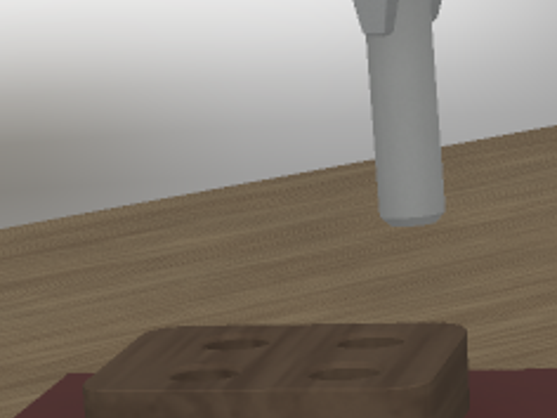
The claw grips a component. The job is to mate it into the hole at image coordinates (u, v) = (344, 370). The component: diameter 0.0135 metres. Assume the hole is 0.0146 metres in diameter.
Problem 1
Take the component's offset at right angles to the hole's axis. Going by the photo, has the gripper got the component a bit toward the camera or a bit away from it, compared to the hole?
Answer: A bit away from the camera, 31.0 mm.

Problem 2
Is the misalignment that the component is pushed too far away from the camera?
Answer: Yes

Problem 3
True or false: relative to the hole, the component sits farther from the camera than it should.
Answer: True

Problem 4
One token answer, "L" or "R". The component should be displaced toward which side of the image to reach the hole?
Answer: L

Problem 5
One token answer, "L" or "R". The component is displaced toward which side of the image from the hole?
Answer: R

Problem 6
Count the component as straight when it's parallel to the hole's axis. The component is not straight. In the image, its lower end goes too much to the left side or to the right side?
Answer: right

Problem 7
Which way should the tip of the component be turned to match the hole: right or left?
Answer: Left
